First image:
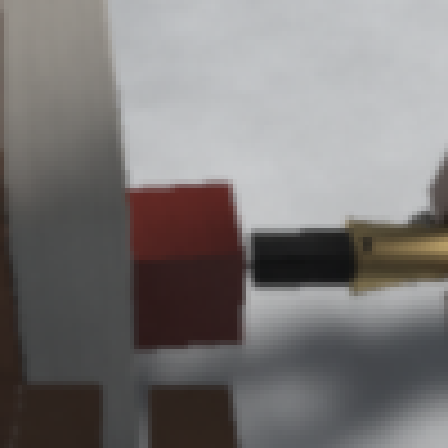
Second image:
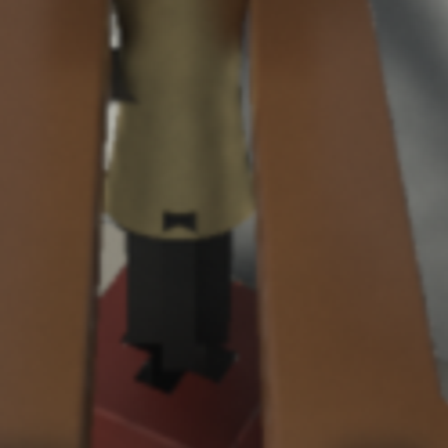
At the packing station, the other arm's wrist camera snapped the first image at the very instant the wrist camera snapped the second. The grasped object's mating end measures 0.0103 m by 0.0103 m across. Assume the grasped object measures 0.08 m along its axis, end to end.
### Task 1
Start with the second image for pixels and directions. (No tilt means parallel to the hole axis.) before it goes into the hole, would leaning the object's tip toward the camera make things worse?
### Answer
yes
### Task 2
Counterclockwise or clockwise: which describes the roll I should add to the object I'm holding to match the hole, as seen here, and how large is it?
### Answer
Clockwise, 28°.
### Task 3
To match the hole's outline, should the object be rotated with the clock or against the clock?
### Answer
with
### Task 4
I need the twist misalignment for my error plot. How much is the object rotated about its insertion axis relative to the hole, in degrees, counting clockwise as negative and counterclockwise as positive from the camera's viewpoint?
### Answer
28°
